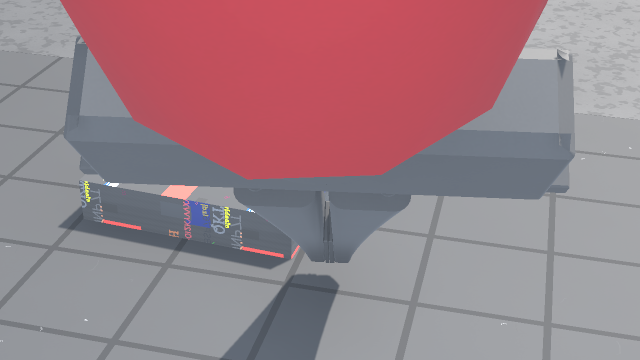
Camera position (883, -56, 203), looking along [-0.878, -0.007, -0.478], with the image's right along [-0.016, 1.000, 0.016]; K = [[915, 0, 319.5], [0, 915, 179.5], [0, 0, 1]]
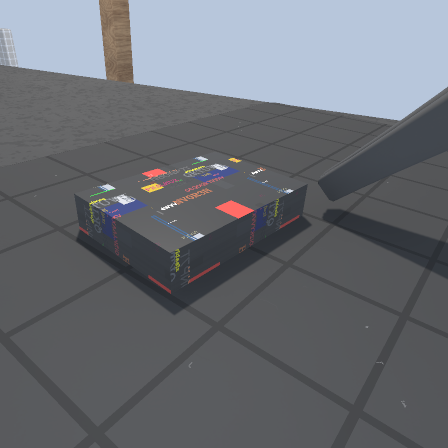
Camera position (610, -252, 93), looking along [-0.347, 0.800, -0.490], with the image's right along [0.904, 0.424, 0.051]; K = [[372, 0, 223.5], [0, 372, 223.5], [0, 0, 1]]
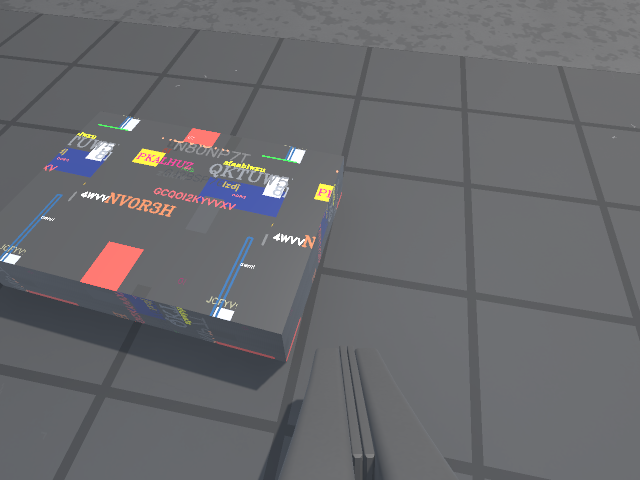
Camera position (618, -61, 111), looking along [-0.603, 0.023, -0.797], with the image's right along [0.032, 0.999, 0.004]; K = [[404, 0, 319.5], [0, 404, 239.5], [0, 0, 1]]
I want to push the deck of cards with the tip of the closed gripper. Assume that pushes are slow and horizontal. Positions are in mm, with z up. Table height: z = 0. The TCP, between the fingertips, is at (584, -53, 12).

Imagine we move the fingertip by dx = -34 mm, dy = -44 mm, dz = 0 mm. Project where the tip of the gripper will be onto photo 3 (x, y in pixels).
(187, 261)

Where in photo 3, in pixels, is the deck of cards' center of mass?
(179, 218)

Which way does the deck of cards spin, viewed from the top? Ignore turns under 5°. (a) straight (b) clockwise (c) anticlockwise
b

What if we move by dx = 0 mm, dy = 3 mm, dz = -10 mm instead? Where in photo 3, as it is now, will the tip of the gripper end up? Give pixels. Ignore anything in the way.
(356, 386)

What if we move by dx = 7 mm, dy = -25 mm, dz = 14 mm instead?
(230, 387)
